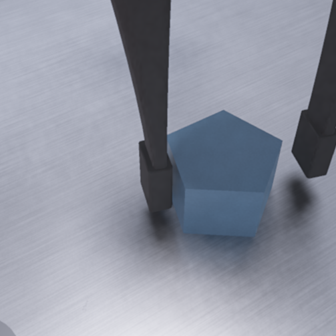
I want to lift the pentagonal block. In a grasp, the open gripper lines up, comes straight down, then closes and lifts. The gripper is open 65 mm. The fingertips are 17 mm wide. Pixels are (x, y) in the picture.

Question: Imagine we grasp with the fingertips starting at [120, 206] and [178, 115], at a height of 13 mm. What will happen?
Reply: A finger catches its edge, and pushes it aside.
